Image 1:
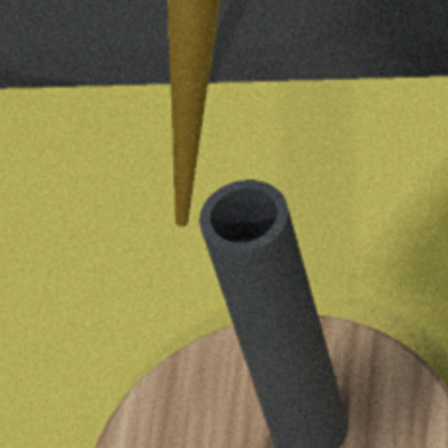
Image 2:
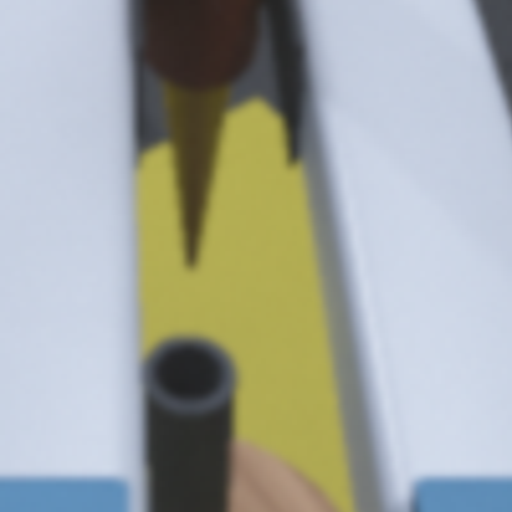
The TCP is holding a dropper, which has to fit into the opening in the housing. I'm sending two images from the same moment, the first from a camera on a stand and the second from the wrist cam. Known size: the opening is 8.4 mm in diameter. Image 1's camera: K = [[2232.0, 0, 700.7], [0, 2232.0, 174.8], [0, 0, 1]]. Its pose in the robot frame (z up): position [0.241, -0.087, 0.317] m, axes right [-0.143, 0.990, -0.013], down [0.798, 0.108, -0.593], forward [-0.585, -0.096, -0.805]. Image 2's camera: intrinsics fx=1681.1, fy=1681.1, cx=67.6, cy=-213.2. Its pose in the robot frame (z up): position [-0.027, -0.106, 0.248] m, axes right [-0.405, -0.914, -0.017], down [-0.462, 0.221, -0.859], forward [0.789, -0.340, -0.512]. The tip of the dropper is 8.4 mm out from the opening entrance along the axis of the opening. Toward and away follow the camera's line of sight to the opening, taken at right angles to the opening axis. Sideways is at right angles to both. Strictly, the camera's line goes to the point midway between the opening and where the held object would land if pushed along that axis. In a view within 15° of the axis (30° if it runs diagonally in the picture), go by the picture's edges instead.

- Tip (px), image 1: (181, 222)
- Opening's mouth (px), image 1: (243, 215)
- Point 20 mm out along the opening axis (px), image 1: (213, 117)
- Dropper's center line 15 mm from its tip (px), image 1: (187, 124)
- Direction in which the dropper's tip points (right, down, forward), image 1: [-0.18, 0.77, 0.61]
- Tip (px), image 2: (191, 263)
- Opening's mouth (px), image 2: (189, 372)
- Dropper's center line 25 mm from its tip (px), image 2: (194, 163)
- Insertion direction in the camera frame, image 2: [0.02, 0.86, 0.51]
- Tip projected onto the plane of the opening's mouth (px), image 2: (189, 313)
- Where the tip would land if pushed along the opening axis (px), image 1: (195, 261)
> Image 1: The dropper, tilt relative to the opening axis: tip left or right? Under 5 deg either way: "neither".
Left
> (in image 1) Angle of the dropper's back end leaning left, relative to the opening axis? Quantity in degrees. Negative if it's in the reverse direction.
-16
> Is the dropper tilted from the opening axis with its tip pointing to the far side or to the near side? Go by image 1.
Near side
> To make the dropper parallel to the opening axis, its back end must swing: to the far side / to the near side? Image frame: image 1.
Near side
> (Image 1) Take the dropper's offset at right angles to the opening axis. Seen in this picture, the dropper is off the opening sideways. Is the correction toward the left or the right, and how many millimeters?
Toward the right, 7.4 mm
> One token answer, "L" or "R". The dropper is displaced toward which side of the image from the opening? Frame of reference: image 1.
L
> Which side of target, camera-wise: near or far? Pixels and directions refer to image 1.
Near.
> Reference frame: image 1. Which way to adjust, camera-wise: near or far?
Far.
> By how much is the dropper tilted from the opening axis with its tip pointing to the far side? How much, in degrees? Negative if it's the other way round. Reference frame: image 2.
19
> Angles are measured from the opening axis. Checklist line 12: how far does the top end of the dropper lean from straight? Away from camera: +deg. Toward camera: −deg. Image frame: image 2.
-19°
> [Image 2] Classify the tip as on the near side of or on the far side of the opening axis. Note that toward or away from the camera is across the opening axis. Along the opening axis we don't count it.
Far side
